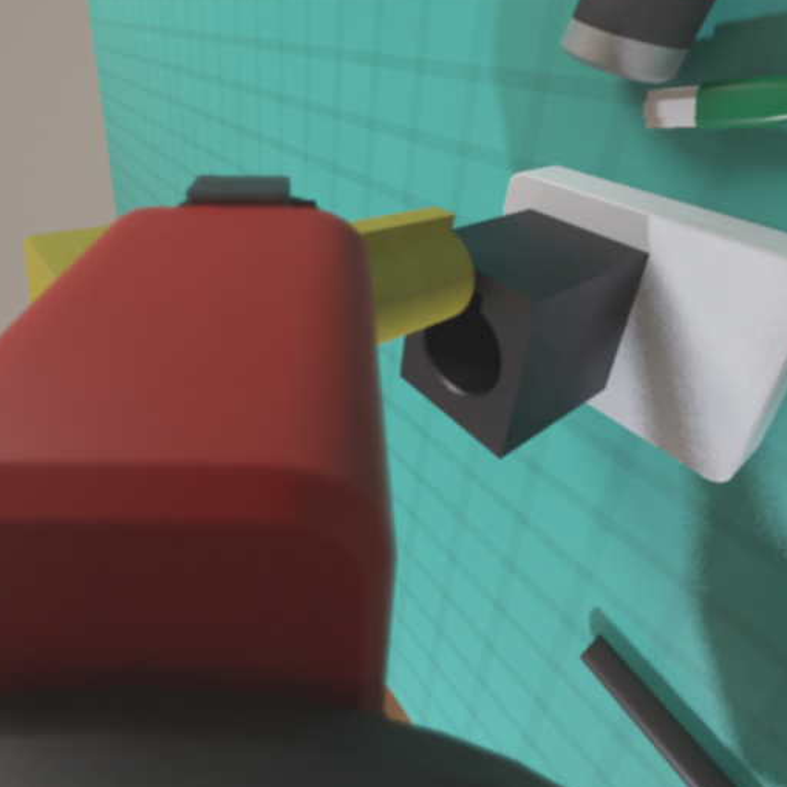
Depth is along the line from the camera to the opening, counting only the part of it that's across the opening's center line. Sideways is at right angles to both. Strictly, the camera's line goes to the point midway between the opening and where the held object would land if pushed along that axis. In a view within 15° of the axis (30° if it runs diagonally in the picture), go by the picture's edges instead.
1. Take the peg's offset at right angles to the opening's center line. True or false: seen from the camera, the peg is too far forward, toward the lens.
True
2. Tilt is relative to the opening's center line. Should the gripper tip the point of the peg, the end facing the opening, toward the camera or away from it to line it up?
Toward the camera
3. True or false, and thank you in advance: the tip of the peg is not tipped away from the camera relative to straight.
False
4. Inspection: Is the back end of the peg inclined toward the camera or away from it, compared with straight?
The back end is inclined 5° toward the camera.
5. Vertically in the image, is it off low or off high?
High
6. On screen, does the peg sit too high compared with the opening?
Yes
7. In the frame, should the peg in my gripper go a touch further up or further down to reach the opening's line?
down
